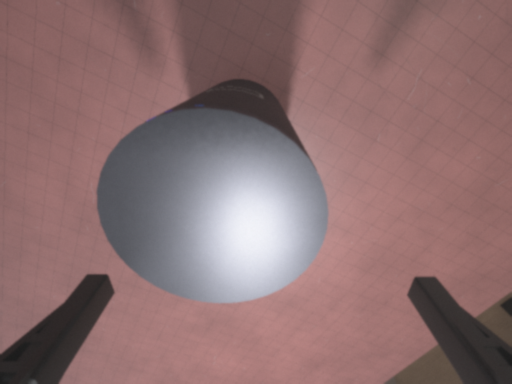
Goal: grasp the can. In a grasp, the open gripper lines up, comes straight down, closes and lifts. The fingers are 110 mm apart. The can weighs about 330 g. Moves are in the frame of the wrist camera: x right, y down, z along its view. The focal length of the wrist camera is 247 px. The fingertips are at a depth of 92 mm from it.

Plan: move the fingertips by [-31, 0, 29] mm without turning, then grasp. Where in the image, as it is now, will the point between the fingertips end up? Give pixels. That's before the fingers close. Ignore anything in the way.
[195, 263]

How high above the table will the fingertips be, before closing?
91 mm

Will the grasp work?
No
